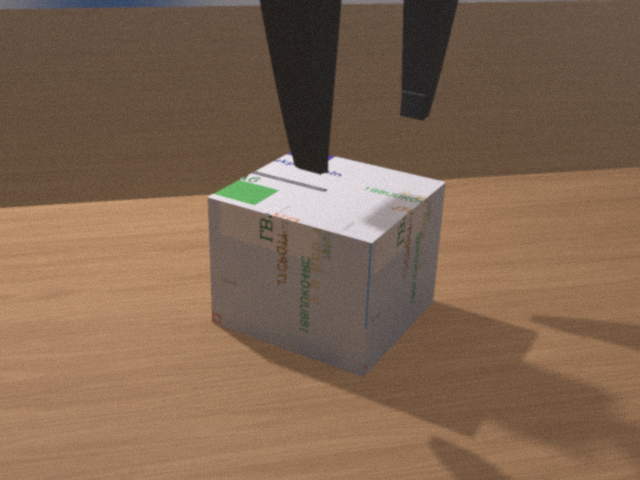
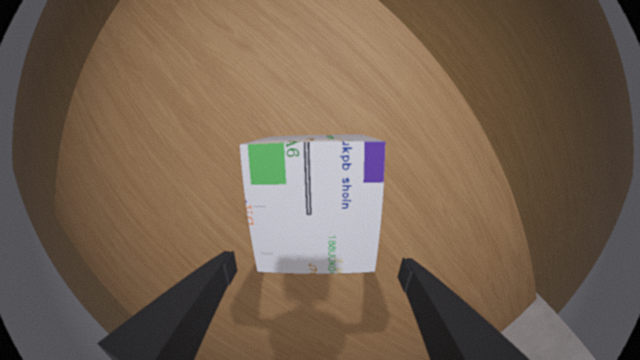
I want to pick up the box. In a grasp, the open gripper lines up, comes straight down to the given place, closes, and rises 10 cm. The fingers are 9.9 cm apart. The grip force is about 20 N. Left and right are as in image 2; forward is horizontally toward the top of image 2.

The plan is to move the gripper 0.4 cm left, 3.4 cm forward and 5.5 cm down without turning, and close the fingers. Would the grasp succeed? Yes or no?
Yes
